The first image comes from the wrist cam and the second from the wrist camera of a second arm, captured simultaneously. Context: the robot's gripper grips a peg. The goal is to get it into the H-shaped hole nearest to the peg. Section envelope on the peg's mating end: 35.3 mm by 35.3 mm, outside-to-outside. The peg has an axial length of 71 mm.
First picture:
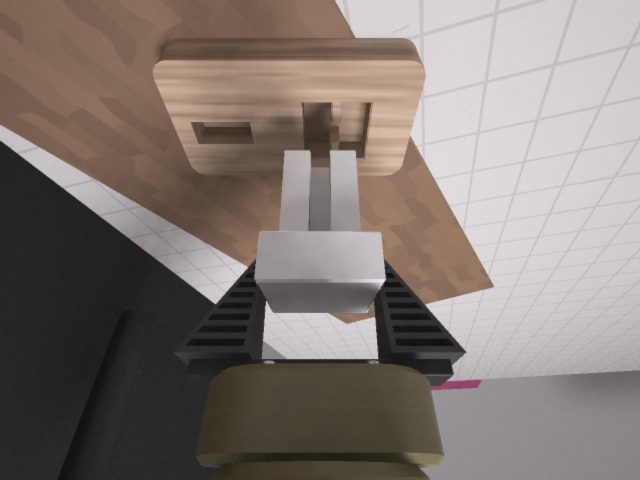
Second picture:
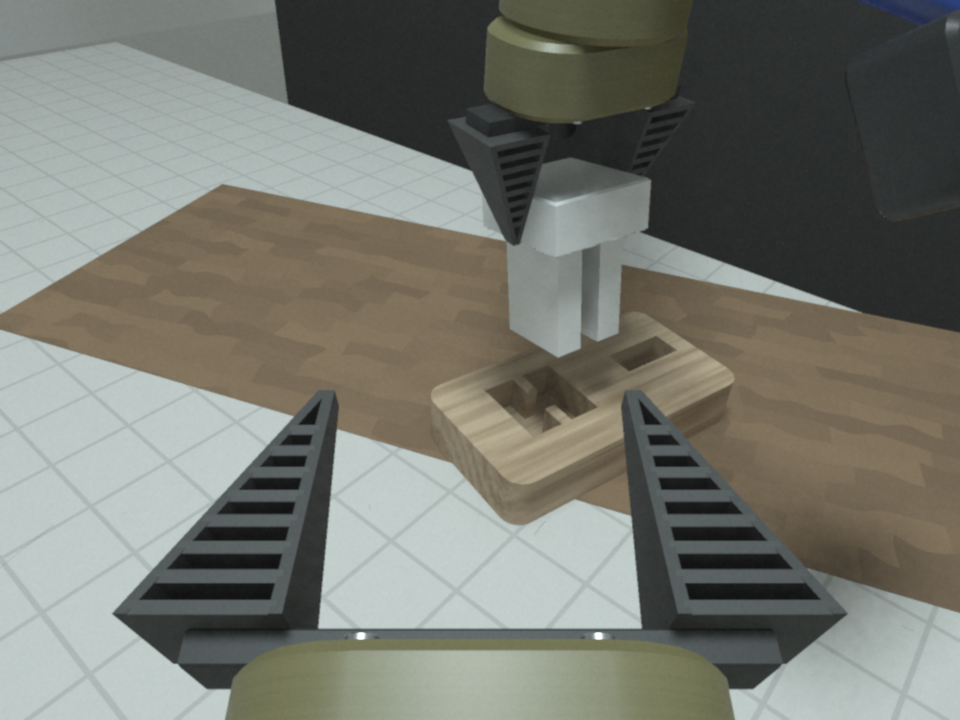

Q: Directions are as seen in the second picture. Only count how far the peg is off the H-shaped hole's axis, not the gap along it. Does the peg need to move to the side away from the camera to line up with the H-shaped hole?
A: No

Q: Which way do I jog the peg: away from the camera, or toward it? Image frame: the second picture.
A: toward

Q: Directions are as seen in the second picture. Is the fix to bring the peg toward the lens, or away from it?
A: Toward the lens, 6.5 mm.

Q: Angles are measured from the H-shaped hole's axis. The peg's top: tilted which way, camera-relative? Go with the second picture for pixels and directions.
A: Away from the camera.

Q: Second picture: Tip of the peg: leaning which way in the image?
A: Right

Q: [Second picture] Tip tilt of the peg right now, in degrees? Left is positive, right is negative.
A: -6°

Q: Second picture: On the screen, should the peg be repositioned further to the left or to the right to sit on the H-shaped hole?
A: It should be repositioned further to the left.

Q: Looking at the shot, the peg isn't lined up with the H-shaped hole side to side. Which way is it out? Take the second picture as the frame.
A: Right

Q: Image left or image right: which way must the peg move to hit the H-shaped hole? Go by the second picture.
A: Image left
